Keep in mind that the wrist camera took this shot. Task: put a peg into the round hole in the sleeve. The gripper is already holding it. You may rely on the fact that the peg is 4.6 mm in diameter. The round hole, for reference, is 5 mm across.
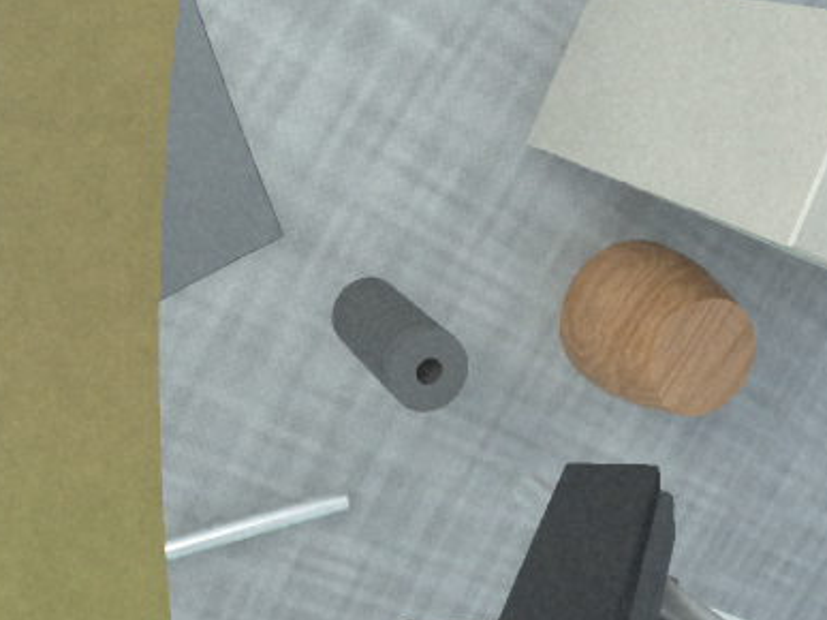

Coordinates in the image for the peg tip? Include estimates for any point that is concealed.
(526, 488)
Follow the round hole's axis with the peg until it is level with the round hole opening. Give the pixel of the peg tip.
(409, 377)
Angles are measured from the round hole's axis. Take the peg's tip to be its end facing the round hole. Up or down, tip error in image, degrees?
Down 3.3°
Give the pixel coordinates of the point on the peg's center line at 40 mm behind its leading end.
(683, 613)
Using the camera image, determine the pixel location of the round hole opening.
(429, 371)
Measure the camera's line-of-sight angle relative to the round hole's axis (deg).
29.1°
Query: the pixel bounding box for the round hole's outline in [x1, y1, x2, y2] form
[416, 358, 442, 385]
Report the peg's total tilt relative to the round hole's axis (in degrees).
3.4°
